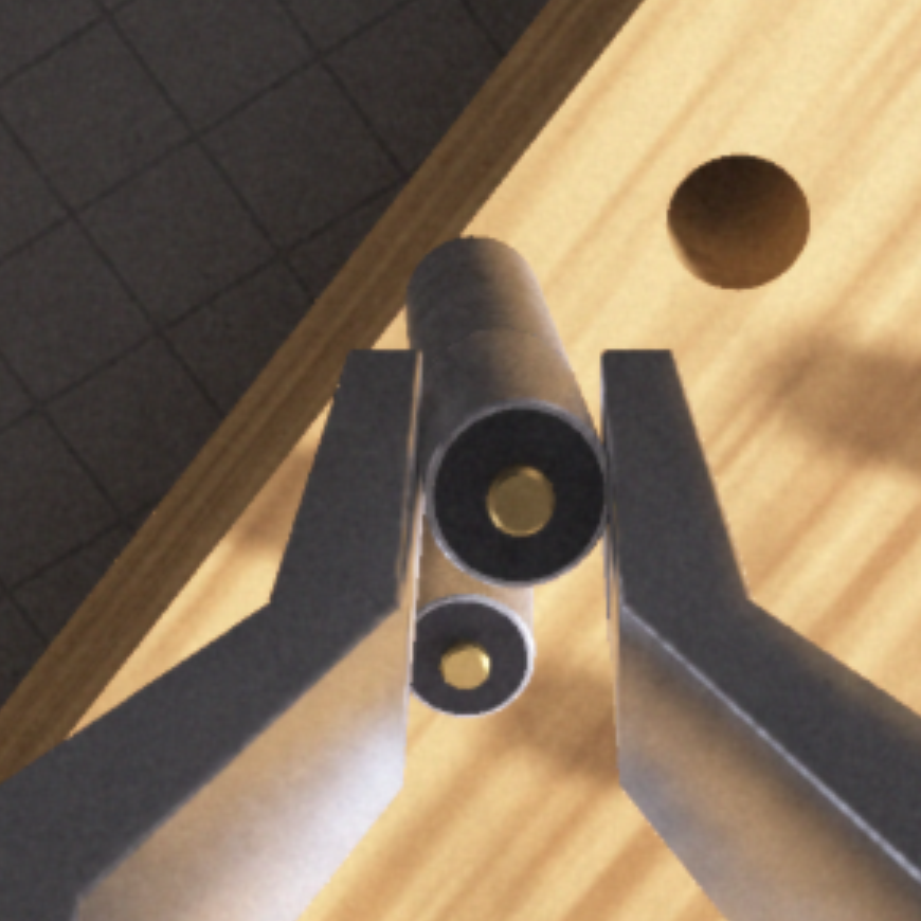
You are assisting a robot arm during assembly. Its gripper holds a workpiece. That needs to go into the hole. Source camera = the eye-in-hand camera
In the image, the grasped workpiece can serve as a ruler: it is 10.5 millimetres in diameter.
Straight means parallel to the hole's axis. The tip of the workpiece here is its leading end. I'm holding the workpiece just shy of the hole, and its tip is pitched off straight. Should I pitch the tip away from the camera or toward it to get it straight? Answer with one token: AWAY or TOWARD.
TOWARD
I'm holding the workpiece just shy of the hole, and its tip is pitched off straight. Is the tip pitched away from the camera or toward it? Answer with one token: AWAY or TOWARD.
AWAY
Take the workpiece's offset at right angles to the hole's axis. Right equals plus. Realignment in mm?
21 mm
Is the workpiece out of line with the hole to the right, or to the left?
left
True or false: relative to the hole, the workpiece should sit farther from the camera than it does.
False
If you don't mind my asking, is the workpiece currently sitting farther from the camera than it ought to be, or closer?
farther
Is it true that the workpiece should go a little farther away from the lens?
No
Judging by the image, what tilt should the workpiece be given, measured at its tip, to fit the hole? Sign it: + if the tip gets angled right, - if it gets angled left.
6°
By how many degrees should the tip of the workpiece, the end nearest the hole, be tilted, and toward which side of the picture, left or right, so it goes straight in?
6° to the right
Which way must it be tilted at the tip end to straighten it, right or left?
right
